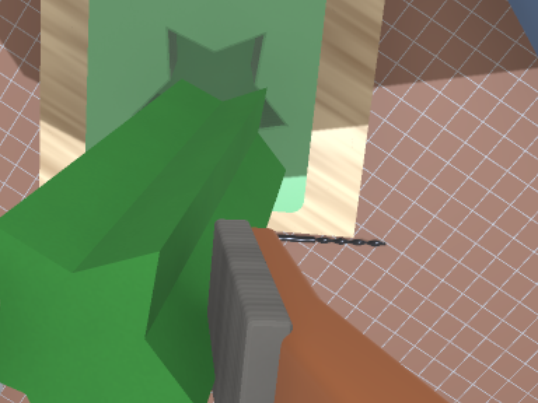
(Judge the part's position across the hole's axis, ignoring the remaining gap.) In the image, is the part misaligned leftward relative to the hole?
No

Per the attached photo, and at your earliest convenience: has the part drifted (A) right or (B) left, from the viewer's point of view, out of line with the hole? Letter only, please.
A

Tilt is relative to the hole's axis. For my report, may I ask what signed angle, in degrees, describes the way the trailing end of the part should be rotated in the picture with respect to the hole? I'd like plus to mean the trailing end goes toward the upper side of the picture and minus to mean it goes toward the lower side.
-2°

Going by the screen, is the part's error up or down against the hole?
The error is down on the screen.

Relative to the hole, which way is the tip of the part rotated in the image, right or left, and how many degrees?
Right, 9 degrees

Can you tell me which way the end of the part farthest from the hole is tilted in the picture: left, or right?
Left
